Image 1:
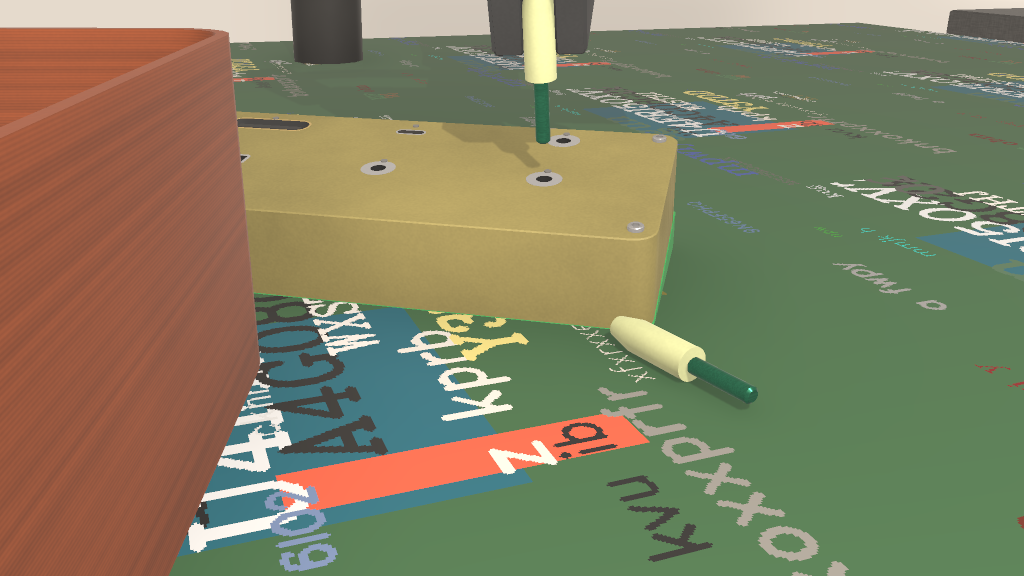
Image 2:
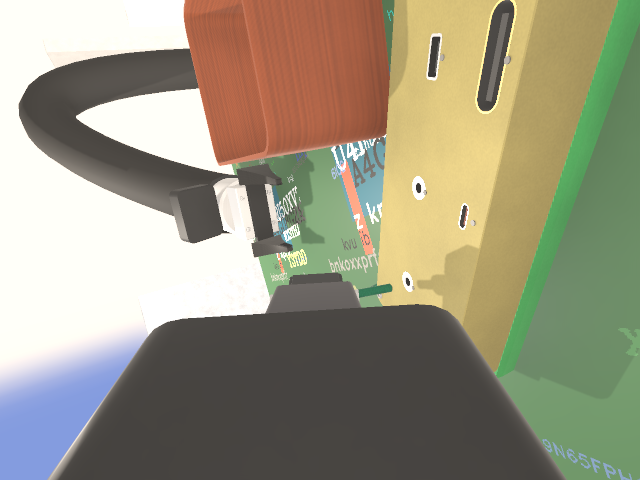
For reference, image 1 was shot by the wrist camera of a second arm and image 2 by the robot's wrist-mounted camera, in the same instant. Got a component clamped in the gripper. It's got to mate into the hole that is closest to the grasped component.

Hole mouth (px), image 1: (544,179)
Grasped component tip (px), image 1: (543,142)
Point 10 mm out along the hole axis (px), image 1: (543,144)
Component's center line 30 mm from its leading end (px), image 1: (539,32)
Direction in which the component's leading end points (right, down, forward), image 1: [0.06, 0.85, 0.53]
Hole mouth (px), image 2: (407,281)
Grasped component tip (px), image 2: (391,287)
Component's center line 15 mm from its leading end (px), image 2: (361,293)
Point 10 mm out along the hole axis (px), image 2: (389,286)
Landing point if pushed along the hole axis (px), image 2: (410,283)
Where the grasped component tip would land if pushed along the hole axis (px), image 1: (543,176)

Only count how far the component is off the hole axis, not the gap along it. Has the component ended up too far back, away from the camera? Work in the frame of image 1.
Yes

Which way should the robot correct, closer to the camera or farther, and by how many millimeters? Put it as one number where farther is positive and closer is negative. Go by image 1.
-2.0 mm

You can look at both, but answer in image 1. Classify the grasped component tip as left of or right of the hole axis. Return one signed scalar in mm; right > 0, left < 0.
-0.1

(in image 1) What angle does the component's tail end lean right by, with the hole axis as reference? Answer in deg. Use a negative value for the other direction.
-1

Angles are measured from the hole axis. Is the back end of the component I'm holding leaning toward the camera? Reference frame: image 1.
Yes.

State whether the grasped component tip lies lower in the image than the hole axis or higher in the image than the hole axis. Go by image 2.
Lower

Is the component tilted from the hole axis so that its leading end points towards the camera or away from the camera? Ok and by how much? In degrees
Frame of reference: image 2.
Towards, 1°
